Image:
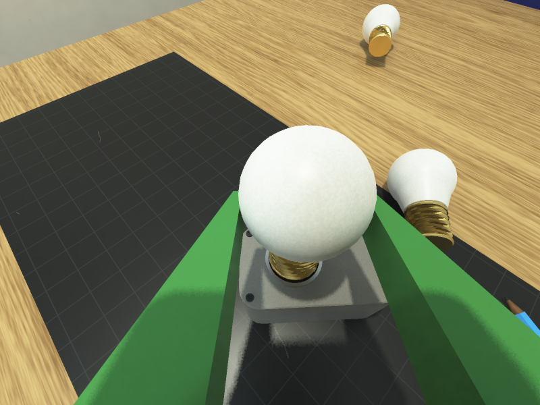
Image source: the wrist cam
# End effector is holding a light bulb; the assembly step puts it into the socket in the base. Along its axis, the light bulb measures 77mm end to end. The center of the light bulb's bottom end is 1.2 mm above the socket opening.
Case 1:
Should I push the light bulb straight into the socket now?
Yes. It's lined up and straight, so slide it straight in.

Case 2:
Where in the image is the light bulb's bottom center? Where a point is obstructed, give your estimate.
(293, 256)

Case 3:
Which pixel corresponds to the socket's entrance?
(293, 257)

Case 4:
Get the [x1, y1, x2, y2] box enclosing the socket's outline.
[268, 234, 319, 282]

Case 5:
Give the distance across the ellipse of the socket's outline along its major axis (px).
51 px

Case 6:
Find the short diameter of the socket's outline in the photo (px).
47 px

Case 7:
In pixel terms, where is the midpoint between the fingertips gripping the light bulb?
(301, 204)

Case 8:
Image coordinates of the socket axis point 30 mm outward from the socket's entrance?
(299, 230)

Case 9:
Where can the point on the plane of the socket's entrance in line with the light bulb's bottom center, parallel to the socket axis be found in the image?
(293, 257)
